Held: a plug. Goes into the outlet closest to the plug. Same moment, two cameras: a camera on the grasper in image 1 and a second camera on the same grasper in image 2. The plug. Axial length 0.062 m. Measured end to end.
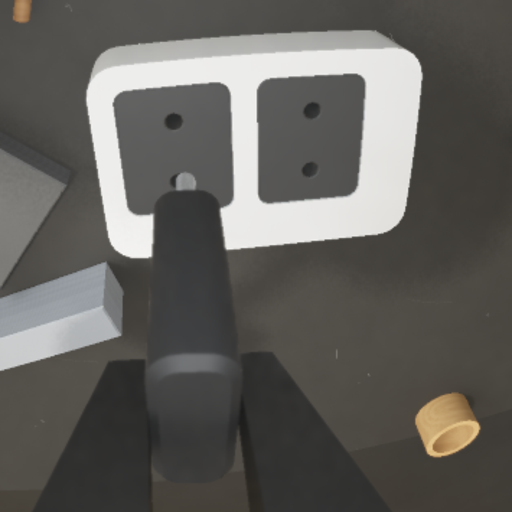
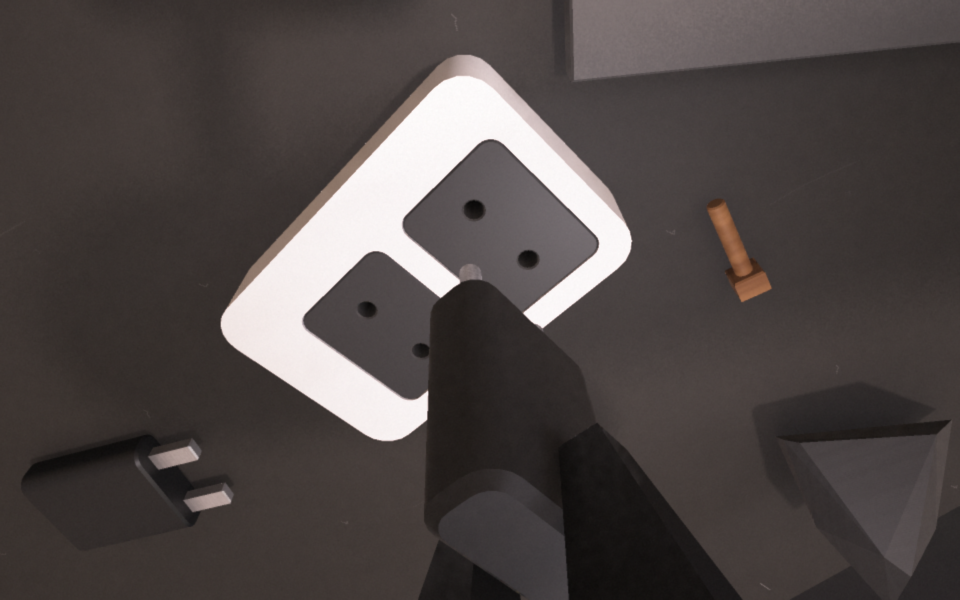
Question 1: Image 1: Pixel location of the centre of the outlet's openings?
(176, 152)
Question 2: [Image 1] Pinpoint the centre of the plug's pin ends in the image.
(186, 215)
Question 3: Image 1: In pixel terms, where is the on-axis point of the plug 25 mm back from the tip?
(188, 281)
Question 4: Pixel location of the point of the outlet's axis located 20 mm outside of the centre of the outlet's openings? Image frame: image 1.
(181, 186)
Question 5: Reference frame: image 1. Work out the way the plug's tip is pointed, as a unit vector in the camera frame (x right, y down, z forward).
[0.04, -0.53, 0.84]
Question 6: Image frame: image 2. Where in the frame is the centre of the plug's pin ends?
(502, 302)
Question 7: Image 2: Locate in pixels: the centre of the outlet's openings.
(501, 235)
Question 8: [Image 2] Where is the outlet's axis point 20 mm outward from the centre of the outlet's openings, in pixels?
(505, 277)
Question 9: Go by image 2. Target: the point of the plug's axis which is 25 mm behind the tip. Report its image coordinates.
(513, 377)
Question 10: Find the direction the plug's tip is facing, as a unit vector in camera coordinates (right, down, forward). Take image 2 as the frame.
[-0.05, -0.50, 0.86]
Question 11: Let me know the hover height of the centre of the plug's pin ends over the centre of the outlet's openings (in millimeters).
32
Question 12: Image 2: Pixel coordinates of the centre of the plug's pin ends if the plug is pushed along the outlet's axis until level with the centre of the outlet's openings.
(496, 233)
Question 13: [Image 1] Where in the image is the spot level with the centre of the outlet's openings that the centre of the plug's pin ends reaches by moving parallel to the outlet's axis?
(178, 157)
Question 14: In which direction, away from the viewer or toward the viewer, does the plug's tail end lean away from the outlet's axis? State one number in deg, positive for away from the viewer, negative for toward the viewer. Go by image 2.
-2
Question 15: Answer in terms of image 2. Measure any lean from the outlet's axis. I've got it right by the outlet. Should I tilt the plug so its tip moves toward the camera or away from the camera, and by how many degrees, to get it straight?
Tip toward the camera, 2°
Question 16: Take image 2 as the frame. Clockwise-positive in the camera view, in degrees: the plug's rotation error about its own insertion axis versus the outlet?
3°
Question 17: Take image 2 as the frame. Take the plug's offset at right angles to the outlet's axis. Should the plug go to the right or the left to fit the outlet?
It should go to the right.
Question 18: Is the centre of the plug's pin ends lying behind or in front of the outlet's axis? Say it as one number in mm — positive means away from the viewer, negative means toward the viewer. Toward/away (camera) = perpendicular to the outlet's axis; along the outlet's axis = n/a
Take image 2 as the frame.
-1
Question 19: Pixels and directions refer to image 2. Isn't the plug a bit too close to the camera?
Yes
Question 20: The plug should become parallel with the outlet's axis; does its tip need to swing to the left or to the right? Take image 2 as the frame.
Right
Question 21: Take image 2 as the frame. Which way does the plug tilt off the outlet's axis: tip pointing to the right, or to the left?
Left
